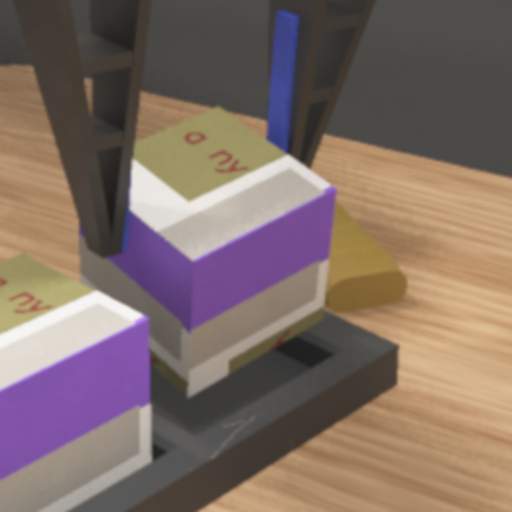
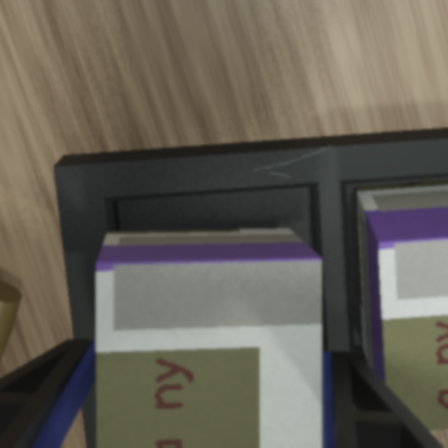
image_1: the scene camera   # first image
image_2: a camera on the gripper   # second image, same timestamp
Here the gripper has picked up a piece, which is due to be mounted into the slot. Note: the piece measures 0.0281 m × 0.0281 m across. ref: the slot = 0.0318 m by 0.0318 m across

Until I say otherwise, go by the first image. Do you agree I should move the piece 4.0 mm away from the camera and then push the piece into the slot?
Not yet. That move goes the wrong way. Tilt the piece's tail end 2.2° left and 12.4° away from the camera, pivoting on its leading end. Turn it 4.8° counterclockwise, as seen from its tail end. Shift the piece 4.0 mm toward the camera. Then push it straight in.
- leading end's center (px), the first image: (200, 309)
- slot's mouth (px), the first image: (197, 350)
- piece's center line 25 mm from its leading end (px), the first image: (206, 187)
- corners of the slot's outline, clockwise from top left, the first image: (58, 351), (199, 283), (335, 349), (195, 431)
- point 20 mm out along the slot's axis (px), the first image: (196, 239)
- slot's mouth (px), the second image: (219, 290)
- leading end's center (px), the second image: (199, 320)
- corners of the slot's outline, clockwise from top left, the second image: (111, 203), (312, 188), (324, 374), (130, 388)
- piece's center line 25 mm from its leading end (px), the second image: (209, 368)
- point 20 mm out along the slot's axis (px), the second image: (215, 348)
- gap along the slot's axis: 5.2 mm
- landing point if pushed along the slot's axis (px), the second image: (201, 306)
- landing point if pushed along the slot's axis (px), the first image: (201, 337)
